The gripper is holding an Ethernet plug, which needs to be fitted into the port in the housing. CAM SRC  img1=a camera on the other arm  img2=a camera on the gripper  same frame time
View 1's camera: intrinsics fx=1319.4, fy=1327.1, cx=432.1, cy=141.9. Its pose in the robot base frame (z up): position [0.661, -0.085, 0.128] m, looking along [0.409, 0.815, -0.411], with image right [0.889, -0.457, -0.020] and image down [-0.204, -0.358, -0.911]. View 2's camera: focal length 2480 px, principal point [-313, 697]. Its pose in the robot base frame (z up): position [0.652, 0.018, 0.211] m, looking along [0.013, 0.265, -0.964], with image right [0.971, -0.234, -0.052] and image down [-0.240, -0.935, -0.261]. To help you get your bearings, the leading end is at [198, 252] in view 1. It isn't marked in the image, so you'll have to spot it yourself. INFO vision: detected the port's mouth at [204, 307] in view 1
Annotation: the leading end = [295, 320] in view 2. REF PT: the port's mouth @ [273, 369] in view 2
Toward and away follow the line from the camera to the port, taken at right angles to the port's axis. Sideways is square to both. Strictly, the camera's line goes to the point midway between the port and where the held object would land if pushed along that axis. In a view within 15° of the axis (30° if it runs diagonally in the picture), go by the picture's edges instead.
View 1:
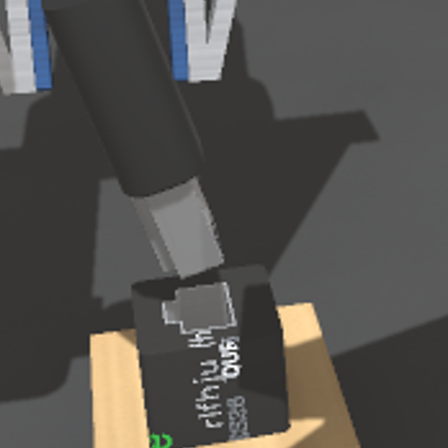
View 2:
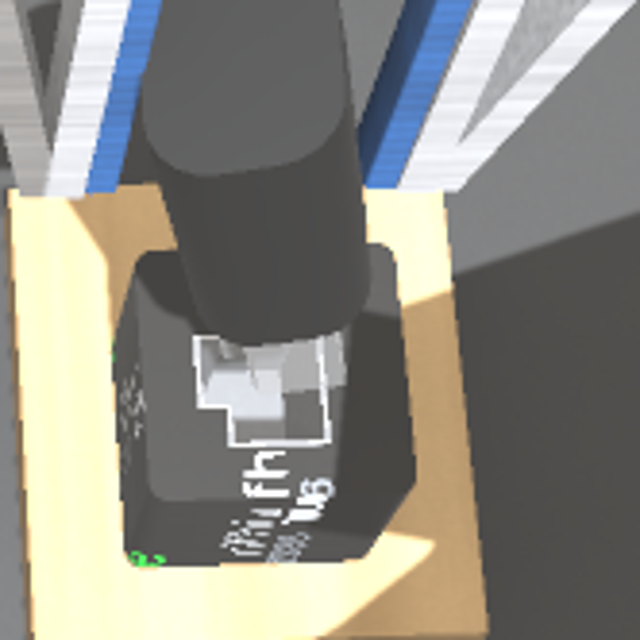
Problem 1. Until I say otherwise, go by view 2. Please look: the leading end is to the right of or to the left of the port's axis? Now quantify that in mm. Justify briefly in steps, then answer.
Leading end at [295, 320], port at [273, 369]
Gap along the axis ≈ 9.4 mm
Pushed straight in, it lands at [273, 368]
Its miss has a component of 1.0 px to the left
Scale that way ≈ 12.66 px/mm
Offset = 1.0 / 12.66 = 0.1 mm
=> 0.1 mm left

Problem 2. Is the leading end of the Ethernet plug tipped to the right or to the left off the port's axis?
Right

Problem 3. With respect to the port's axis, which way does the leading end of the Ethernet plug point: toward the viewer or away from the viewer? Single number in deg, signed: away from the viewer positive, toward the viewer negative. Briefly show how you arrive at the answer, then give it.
Leading end at [295, 320]
30 mm back along its center line: [260, 155]
If it were straight, that would be at [380, 131]
The difference has a component of 59.3 px toward the viewer
At about 14.01 px/mm, that's 59.3 / 14.01 = 4.2 mm
Its back end leans asin(4.2 / 30) = 8° that way, so its leading end points away from the viewer
=> 8

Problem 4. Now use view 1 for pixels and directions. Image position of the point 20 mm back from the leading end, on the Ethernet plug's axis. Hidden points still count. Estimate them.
[150, 138]

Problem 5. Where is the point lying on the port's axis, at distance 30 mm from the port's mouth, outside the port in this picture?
[185, 124]

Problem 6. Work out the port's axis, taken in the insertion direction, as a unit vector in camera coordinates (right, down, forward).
[0.02, 0.91, 0.41]

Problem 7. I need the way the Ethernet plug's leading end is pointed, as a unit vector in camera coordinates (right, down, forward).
[0.26, 0.84, 0.48]

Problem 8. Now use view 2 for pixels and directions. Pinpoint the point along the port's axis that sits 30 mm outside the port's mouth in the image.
[351, 199]

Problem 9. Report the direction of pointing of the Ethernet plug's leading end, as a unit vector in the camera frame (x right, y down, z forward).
[0.30, 0.22, 0.93]

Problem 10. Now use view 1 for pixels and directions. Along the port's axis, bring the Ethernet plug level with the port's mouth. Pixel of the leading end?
[204, 306]
